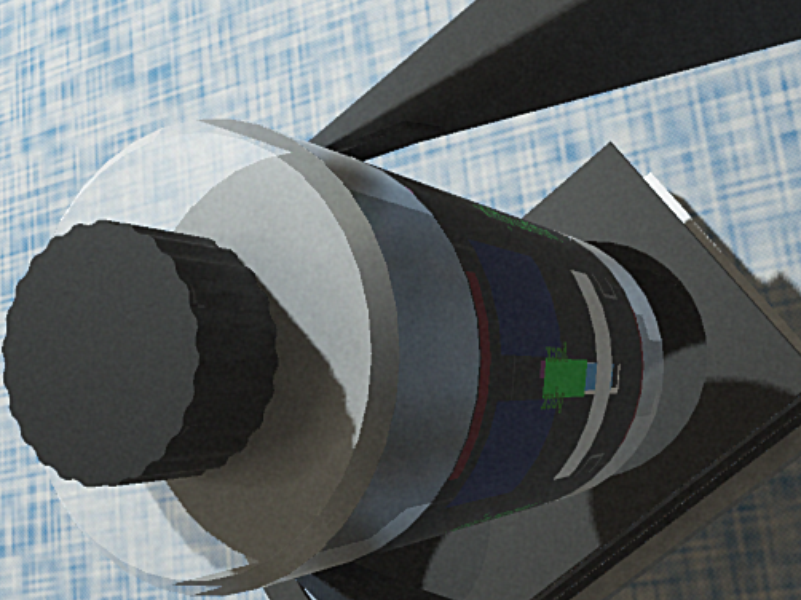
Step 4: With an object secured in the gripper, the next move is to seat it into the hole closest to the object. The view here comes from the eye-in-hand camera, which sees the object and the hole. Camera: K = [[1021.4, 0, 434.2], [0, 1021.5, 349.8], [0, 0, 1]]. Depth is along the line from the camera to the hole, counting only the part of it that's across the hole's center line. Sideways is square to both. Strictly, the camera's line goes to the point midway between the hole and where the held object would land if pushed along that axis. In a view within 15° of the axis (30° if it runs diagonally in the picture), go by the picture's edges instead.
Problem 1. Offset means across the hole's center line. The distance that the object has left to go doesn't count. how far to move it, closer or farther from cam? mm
farther, 5.6 mm

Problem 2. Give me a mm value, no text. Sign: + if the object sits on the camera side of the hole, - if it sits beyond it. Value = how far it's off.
5.6

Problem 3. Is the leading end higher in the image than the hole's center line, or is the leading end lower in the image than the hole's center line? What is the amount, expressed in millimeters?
lower, 6.7 mm

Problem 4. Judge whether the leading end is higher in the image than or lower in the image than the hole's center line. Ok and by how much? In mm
lower, 6.7 mm

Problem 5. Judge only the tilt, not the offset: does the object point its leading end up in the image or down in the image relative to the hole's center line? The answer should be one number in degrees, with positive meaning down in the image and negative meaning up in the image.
-9

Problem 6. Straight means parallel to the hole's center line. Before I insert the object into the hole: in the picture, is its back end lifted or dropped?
Dropped
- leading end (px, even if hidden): x=535, y=366
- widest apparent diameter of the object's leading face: 244 px
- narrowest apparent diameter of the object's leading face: 227 px
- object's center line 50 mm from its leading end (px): x=411, y=362
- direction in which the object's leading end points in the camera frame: [0.46, 0.02, 0.89]
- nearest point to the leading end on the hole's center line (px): x=528, y=323
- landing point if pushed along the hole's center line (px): x=590, y=394
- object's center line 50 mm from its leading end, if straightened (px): x=435, y=315
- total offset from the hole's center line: 8.7 mm
